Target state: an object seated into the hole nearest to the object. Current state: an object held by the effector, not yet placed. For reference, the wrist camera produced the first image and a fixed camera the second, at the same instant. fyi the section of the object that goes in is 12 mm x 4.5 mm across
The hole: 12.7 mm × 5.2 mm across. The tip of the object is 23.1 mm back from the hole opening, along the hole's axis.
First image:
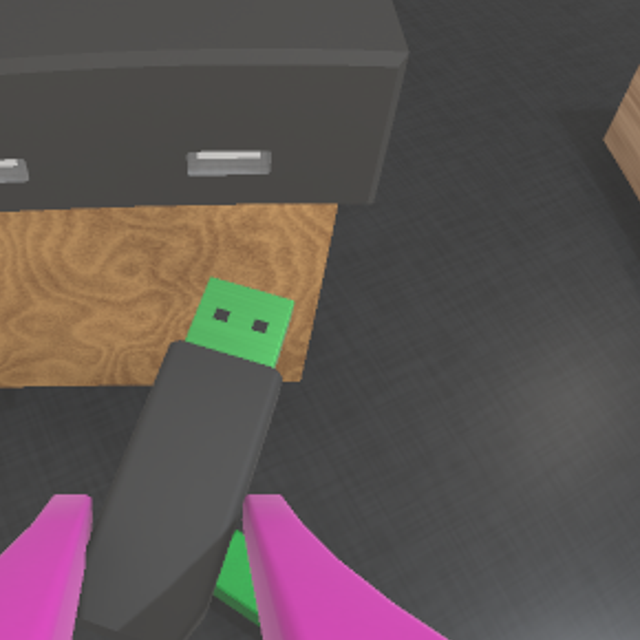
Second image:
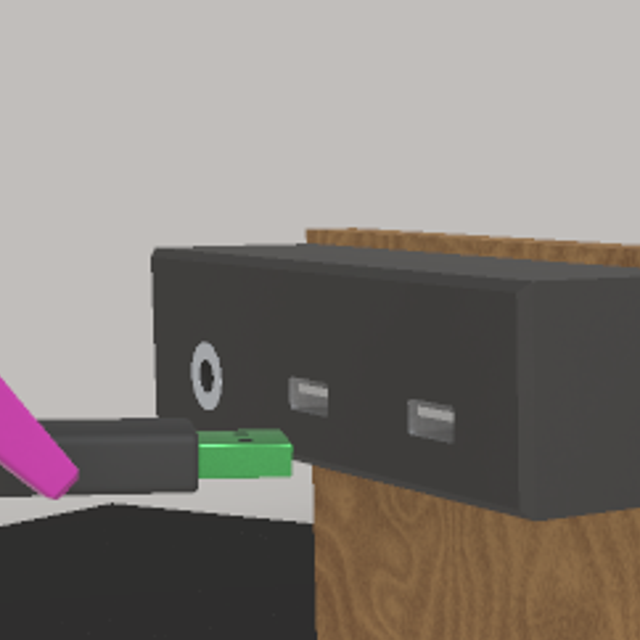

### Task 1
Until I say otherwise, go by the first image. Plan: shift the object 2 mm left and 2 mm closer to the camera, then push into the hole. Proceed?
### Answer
No. Tilt the object's tail end 19 degrees right and 4 degrees farther from the camera, pivoting on its tip. Roll it 2 degrees counterclockwise, as seen from its tail end. Then make that move, and push it straight in.
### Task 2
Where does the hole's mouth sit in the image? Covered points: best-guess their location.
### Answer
[229, 163]
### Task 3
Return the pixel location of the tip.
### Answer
[251, 297]
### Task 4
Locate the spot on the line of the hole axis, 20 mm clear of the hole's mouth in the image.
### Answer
[235, 269]
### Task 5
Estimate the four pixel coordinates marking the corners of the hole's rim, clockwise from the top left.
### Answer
[186, 152], [272, 150], [269, 174], [187, 175]
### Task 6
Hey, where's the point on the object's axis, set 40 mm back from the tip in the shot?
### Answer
[152, 567]
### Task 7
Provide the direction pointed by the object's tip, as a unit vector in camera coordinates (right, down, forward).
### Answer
[0.33, -0.81, 0.49]
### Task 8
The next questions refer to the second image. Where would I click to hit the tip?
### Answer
[287, 453]
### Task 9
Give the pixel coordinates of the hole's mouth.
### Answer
[430, 420]
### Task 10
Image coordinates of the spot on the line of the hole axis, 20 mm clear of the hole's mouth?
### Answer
[300, 432]
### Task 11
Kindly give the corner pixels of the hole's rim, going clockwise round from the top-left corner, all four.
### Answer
[407, 398], [453, 406], [454, 443], [408, 434]
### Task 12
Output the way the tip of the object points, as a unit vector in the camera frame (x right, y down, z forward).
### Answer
[0.93, -0.01, 0.37]
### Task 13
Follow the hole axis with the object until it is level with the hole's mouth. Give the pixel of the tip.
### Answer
[438, 438]
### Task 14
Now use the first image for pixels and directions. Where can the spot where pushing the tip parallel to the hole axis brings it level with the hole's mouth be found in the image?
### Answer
[242, 173]
